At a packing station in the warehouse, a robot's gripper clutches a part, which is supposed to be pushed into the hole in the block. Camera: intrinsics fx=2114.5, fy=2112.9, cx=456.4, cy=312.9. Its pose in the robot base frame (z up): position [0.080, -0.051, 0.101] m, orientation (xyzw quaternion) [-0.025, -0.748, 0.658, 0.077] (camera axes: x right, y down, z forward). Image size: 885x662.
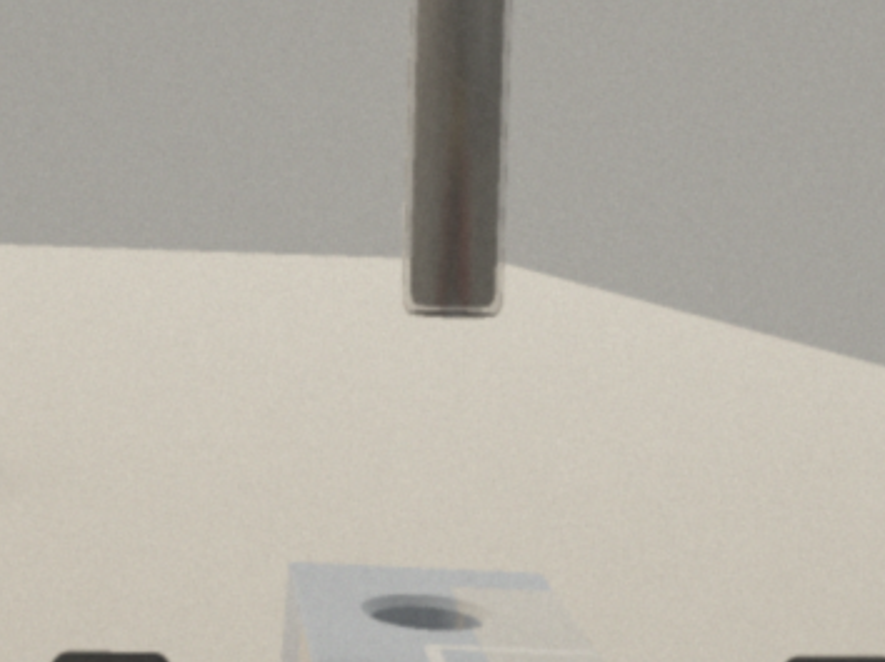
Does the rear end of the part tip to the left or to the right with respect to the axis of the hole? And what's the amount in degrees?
3° left
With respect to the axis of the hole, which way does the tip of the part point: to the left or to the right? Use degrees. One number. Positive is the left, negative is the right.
-3
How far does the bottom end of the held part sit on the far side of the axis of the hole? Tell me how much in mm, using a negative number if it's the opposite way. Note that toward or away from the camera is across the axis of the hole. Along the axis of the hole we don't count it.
0.0
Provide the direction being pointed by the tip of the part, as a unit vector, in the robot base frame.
[-0.05, 0.04, -1.00]
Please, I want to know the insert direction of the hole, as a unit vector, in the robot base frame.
[0.00, 0.00, -1.00]
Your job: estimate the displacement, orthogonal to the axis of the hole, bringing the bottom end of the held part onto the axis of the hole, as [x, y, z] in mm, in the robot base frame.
[0.0, 0.0, 0.0]
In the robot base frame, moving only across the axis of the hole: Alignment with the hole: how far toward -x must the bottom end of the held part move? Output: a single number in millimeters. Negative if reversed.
0.0
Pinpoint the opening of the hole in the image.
(427, 611)
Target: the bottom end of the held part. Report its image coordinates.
(452, 313)
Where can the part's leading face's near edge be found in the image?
(451, 318)
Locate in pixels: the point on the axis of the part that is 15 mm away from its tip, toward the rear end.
(457, 143)
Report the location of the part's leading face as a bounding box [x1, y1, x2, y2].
[406, 309, 497, 318]
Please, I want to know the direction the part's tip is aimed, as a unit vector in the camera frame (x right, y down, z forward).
[-0.03, 1.00, 0.09]
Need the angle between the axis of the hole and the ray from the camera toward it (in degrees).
75
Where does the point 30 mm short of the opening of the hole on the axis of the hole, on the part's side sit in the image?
(454, 280)
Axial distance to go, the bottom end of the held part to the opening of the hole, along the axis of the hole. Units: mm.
27.0 mm
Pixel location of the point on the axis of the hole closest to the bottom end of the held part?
(451, 313)
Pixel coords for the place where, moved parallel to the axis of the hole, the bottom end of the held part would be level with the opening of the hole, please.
(427, 611)
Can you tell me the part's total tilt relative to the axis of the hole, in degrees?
4
